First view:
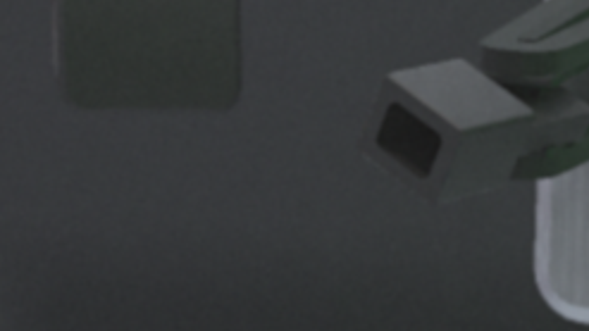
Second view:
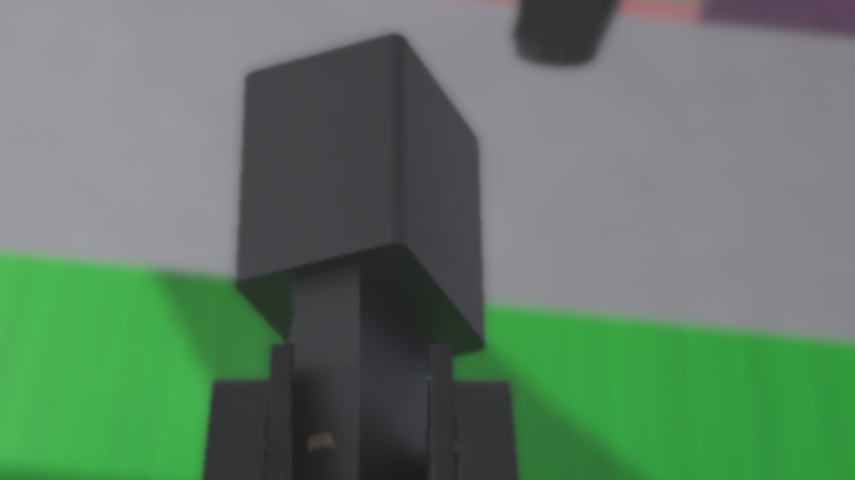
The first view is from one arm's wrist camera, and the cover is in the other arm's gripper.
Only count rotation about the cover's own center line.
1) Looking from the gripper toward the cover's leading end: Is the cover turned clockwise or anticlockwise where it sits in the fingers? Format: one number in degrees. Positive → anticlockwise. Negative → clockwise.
+25

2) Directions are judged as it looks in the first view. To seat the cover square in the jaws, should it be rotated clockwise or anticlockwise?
anticlockwise

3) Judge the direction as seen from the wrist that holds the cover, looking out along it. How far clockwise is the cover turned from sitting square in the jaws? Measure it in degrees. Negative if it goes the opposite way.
-25

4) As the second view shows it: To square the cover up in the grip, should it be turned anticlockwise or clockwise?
clockwise
